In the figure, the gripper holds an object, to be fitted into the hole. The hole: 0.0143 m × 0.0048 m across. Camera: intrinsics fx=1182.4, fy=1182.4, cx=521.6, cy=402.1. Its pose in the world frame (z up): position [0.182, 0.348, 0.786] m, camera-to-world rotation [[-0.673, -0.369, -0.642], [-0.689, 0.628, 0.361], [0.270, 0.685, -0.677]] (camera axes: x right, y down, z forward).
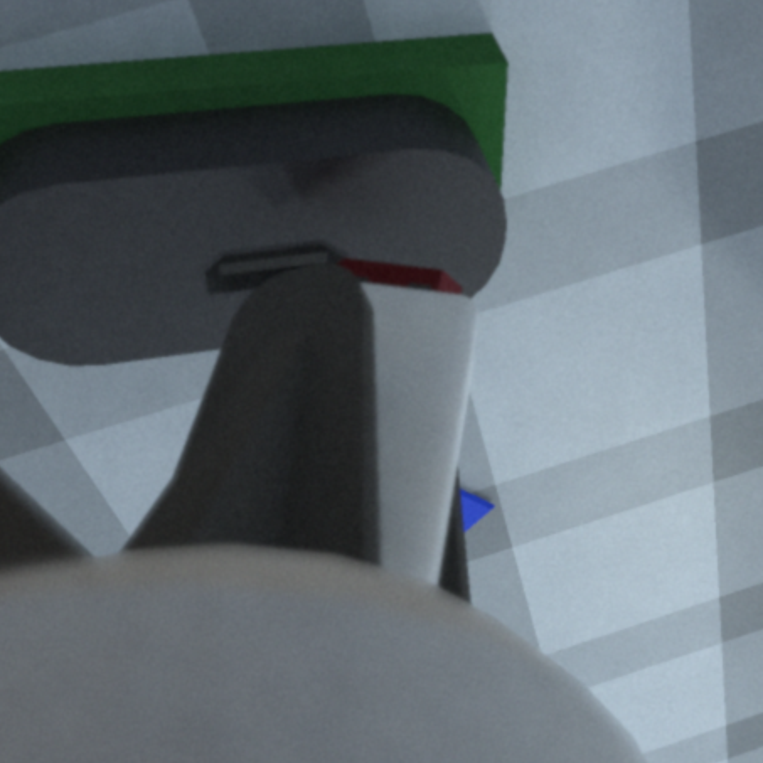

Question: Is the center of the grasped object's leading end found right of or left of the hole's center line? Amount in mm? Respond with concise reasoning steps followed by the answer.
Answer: Tip at [393, 281], hole at [275, 268]
Gap along the axis ≈ 7.1 mm
Pushed straight in, it lands at [380, 239]
Its miss has a component of 108.7 px right
Scale that way ≈ 9.62 px/mm
Offset = 108.7 / 9.62 = 11.3 mm
=> 11.3 mm right
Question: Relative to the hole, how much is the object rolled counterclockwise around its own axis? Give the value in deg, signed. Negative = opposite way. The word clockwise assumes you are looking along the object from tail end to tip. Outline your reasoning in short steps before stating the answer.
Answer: Across its tip, its midline runs from [324, 273] to [462, 290]
Matched to the hole, that would run from [324, 276] to [462, 286]
So it's rolled about 4° clockwise
=> -4
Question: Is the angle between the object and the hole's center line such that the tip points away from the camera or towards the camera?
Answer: Away
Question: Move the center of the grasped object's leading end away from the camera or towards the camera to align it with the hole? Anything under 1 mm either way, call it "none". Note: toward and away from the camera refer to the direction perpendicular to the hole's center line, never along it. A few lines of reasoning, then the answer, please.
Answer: Tip at [393, 281], hole at [275, 268]
Gap along the axis ≈ 7.1 mm
Pushed straight in, it lands at [380, 239]
Its miss has a component of 2.5 px towards the camera
Scale that way ≈ 7.64 px/mm
Offset = 2.5 / 7.64 = 0.3 mm
=> none
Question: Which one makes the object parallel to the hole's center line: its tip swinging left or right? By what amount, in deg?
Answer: 18° left
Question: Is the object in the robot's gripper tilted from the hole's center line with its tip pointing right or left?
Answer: Right
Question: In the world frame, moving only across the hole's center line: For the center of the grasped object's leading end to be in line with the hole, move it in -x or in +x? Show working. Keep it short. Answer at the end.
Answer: Move right ≈ -11.3 mm, along [-0.63, -0.77, 0.00]
Move away from the camera ≈ 0.3 mm, along [-0.77, 0.63, 0.00]
x: -11.3 × -0.63 + 0.3 × -0.77 = 6.9 mm
=> +x
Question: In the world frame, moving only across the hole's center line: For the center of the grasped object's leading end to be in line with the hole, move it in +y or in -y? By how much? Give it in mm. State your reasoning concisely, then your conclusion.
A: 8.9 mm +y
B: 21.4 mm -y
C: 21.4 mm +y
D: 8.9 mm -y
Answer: Move right ≈ -11.3 mm, along [-0.63, -0.77, 0.00]
Move away from the camera ≈ 0.3 mm, along [-0.77, 0.63, 0.00]
y: -11.3 × -0.77 + 0.3 × 0.63 = 8.9 mm
=> A
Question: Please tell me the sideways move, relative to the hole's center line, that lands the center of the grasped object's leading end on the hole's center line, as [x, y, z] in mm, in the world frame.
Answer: [6.9, 9.0, 0.0]
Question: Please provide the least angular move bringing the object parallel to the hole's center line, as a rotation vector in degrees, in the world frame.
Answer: [7, -20, 0]
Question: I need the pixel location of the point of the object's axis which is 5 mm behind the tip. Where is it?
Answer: [385, 307]
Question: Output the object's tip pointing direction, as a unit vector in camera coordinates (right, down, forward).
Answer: [0.06, -0.58, 0.81]
